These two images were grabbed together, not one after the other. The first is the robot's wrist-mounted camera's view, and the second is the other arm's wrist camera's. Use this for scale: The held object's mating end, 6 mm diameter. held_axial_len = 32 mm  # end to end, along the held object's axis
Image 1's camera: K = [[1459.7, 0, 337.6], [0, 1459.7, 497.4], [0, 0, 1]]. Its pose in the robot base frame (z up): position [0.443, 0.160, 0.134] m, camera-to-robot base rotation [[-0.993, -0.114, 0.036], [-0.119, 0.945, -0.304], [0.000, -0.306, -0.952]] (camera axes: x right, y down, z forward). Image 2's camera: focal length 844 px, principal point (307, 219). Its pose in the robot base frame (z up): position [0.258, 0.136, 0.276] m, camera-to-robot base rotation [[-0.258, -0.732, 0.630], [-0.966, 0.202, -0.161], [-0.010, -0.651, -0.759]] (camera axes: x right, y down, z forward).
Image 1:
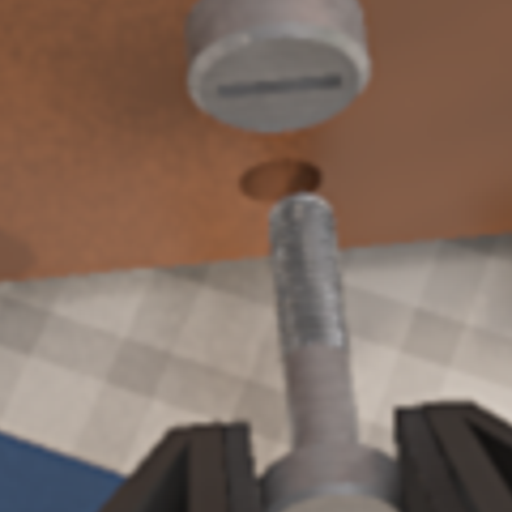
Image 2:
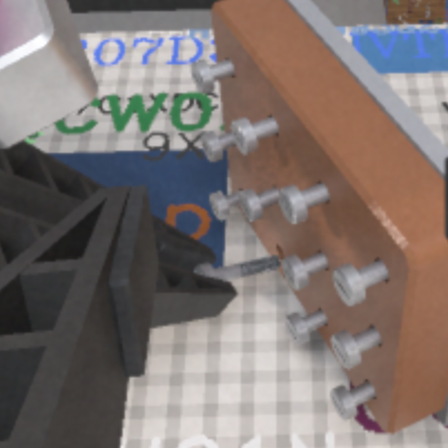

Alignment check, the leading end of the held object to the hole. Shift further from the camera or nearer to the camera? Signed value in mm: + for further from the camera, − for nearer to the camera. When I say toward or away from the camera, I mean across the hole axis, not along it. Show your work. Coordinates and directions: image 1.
Image 1: tip at (300, 216), hole at (280, 181)
Image 2: tip at (277, 261), hole at (280, 253)
Let g be the gap along the axis, d the offset away from image 1's camera, and s the offset to the right in image 1
s ≈ 1.4 mm
In image 1 it looks 3.2 mm out along the axis: 0.87 g + 0.5 d = 3.2
In image 2 it looks 2.5 mm across the axis (down is positive): 0.6 d + 0.8 s = 2.5
Solving: g = 2.4 mm, d = 2.3 mm
So: -2.3
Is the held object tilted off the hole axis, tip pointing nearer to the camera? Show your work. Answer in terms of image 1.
If it were straight, the held object would be seen about 61° from end-on
It's seen about 47° from end-on
Its rear end leans 61 - 47 = 14° nearer to the camera, so its tip points further from the camera
So: No
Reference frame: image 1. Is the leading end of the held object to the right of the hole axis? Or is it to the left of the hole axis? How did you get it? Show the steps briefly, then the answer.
Tip at (300, 216), hole at (280, 181)
Gap along the axis ≈ 2.3 mm
Pushed straight in, it lands at (297, 193)
Its miss has a component of 15.8 px to the right
Scale that way ≈ 11.35 px/mm
Offset = 15.8 / 11.35 = 1.4 mm
So: Right
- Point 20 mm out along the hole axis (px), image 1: (303, 393)
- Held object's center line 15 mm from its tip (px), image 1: (315, 350)
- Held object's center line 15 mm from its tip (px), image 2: (242, 270)
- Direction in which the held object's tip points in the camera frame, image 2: [0.86, -0.18, 0.47]
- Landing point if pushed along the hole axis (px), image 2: (282, 259)
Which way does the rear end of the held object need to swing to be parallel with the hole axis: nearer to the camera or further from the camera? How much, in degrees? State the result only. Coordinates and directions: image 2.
11 degrees further
